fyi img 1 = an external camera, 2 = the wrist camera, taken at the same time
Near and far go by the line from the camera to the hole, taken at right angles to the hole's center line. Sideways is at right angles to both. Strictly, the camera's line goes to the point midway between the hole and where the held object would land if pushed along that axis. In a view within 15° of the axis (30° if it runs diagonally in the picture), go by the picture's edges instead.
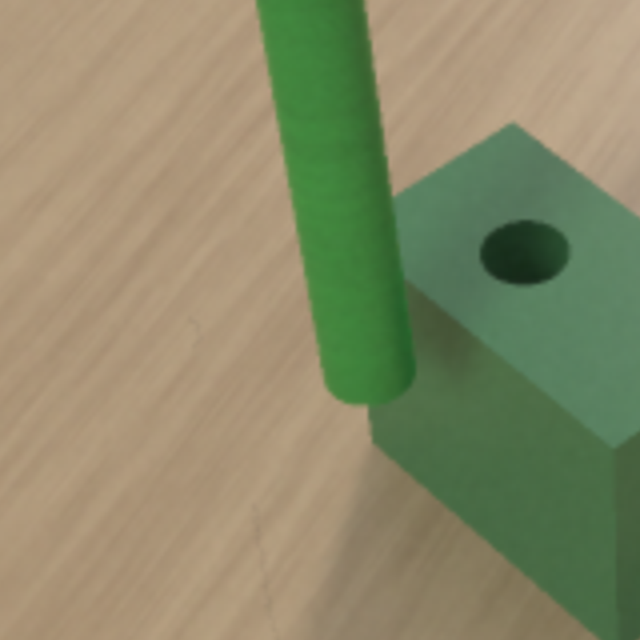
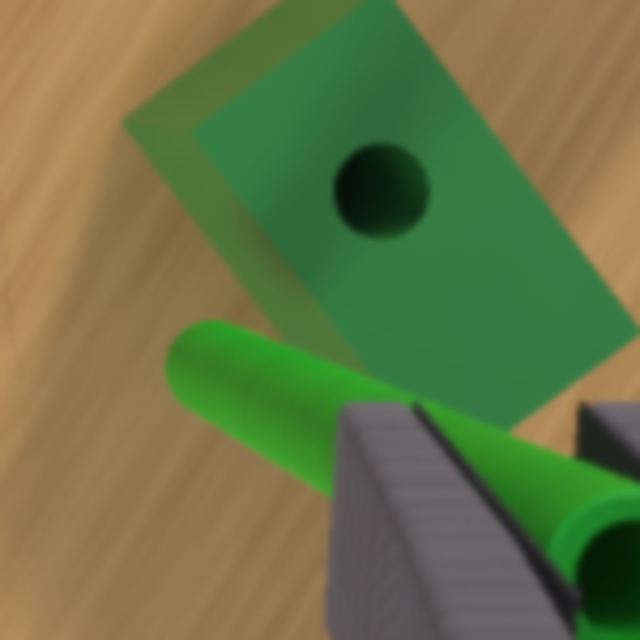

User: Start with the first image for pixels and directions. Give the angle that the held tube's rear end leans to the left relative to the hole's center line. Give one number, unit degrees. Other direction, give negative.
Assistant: 1
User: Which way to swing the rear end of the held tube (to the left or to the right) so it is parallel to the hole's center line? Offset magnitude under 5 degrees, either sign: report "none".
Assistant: none
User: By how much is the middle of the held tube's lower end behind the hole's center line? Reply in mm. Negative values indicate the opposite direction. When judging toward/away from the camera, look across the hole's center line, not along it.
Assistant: -19.9
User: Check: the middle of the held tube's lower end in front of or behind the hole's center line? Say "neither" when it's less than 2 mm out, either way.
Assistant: In front
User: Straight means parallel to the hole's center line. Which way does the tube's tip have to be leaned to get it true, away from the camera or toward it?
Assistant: Away
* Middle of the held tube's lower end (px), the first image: [369, 372]
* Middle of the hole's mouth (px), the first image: [525, 252]
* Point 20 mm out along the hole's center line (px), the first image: [518, 129]
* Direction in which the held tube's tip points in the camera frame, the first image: [0.03, 0.61, 0.79]
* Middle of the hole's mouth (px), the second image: [381, 191]
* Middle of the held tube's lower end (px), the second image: [213, 367]
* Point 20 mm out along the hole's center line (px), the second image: [443, 203]
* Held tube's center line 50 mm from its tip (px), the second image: [337, 430]
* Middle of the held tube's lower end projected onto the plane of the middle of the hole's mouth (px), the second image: [208, 364]
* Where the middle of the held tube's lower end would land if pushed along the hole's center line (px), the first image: [371, 387]
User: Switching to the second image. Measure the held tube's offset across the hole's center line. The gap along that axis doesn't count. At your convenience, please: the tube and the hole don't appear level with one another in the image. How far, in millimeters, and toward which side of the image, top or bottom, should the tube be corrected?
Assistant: Toward the top, 25.5 mm
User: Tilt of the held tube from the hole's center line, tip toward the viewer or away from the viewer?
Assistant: Away
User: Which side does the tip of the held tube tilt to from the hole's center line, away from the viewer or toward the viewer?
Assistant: Away
